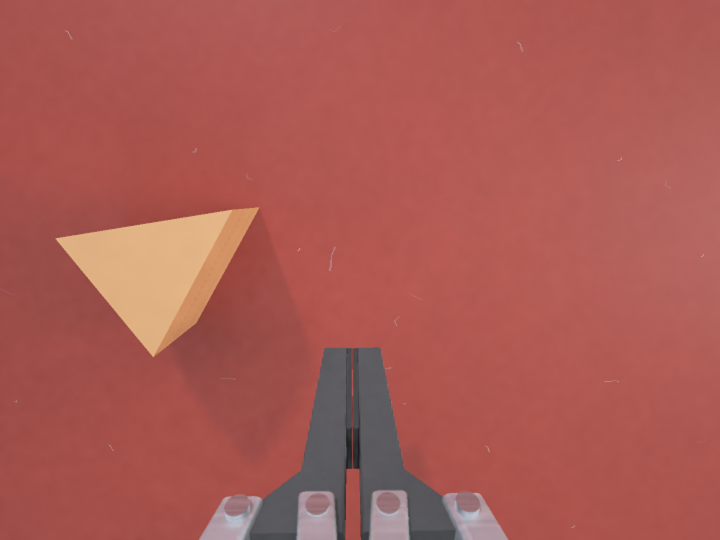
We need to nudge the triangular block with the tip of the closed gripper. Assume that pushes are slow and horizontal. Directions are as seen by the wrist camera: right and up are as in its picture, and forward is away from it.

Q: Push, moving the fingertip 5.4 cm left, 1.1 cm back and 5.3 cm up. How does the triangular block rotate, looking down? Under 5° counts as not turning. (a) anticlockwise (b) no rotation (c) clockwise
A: a

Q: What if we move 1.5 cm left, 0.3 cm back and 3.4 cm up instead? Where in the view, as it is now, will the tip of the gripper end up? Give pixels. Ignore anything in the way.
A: [307, 264]

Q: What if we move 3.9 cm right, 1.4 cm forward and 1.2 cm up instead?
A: [460, 323]

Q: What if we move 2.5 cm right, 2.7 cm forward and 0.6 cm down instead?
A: [416, 363]

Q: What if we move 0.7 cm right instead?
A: [374, 365]
